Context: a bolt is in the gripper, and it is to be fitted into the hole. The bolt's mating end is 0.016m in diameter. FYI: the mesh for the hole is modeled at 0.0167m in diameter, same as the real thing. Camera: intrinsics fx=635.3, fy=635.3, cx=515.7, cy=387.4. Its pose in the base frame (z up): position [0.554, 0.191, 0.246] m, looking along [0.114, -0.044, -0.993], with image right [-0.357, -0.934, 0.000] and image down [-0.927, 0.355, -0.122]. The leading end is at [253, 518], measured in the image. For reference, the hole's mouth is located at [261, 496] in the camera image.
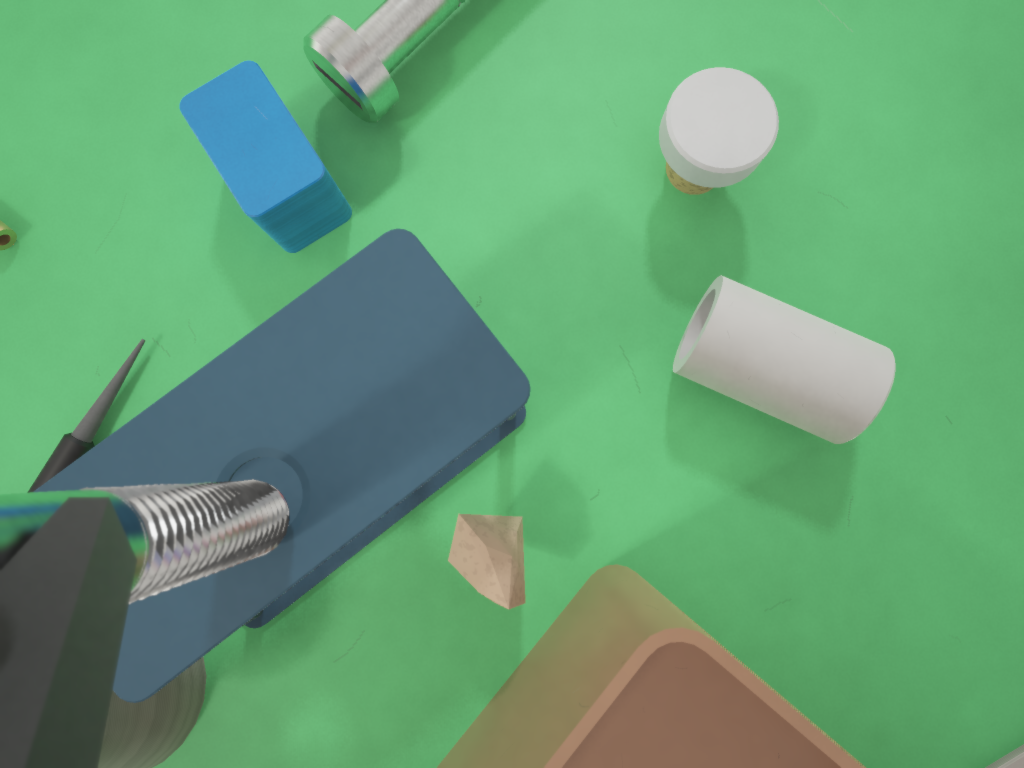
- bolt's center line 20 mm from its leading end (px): [206, 527]
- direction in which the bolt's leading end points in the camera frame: [0.00, 0.12, 0.99]
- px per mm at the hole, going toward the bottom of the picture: 4.7
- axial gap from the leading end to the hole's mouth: 3.4 mm
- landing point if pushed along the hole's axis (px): [260, 516]
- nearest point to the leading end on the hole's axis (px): [255, 497]
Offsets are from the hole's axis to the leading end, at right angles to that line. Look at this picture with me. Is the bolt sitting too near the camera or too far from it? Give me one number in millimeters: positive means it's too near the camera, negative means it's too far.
-0.8 mm
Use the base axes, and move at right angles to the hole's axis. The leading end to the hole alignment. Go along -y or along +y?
-y
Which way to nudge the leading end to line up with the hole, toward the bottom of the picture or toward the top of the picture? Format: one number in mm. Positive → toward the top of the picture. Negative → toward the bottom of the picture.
+4.2
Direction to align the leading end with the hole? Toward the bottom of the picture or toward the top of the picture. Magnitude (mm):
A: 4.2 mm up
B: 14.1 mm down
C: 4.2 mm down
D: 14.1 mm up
A
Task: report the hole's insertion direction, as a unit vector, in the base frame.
[0.00, 0.00, -1.00]
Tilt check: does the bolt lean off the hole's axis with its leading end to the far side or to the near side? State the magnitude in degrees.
0°
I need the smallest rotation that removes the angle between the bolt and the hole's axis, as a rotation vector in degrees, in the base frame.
[0, 0, 0]
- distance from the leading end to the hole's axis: 4.3 mm
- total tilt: 0°
